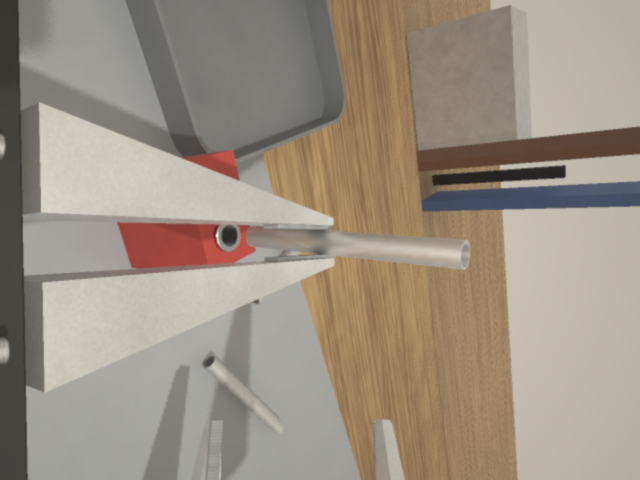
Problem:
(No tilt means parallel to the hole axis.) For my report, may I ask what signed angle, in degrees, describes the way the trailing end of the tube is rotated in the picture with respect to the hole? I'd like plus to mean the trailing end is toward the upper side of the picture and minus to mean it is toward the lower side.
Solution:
-3°

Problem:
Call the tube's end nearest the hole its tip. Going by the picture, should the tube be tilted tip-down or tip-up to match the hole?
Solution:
tip-down

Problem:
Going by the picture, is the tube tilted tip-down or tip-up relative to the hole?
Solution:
tip-up
